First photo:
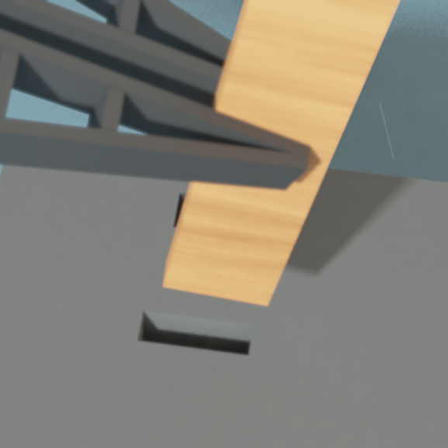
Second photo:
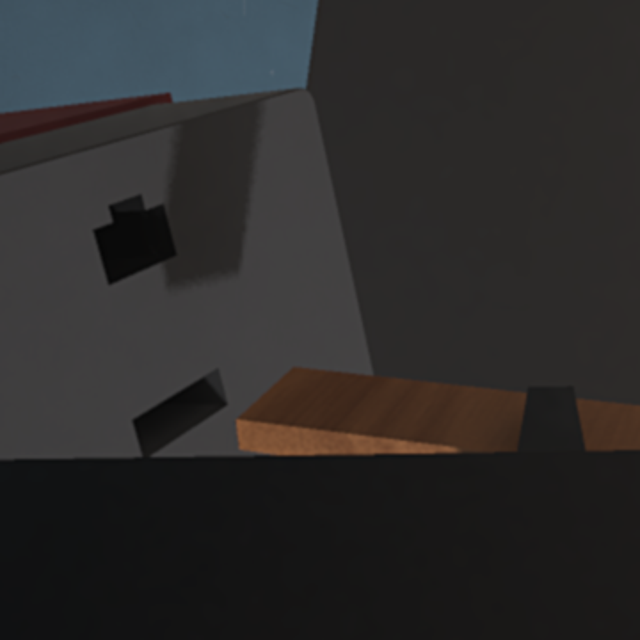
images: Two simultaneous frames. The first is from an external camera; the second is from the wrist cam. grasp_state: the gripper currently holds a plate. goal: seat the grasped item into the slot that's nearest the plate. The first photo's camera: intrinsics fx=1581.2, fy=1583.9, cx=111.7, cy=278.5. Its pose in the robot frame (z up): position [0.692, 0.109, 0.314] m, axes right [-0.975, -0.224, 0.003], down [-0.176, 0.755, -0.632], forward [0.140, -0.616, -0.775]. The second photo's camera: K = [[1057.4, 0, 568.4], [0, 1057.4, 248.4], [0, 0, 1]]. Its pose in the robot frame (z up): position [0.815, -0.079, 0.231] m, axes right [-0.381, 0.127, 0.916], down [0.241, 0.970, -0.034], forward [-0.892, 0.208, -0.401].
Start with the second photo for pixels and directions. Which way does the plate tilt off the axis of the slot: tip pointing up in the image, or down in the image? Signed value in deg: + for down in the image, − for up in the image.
-5
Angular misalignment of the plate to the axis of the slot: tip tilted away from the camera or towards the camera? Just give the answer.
towards
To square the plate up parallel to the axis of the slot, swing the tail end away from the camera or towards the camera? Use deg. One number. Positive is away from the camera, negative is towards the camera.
-11
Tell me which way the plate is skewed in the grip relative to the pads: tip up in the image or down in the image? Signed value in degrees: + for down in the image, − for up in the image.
0
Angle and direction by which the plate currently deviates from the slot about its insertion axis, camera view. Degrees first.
2° counterclockwise
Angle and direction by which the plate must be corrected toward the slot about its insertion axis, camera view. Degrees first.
2° clockwise
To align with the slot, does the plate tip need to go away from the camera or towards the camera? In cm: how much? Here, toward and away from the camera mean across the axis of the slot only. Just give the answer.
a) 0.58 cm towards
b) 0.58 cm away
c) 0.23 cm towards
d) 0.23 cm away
c
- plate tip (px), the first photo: (216, 283)
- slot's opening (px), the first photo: (195, 332)
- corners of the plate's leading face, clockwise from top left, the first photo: (166, 261), (269, 280), (267, 306), (162, 287)
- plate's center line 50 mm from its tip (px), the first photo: (290, 80)
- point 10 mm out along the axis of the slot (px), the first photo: (198, 291)
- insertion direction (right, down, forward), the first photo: [0.00, 0.63, 0.78]
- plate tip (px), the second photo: (266, 406)
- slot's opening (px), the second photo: (182, 412)
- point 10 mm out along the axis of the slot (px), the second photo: (241, 414)
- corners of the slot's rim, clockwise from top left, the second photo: (131, 419), (218, 367), (228, 405), (143, 460)
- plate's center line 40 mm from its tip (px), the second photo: (557, 442)
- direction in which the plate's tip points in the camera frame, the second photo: [-0.97, -0.08, 0.23]
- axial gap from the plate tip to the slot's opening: 1.22 cm
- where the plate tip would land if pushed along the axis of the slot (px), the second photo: (195, 403)
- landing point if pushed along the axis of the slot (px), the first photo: (212, 334)
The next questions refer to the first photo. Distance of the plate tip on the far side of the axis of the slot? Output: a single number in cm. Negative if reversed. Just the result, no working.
-0.02
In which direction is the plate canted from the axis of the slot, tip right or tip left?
left
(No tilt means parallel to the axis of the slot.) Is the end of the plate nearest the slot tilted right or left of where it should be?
left
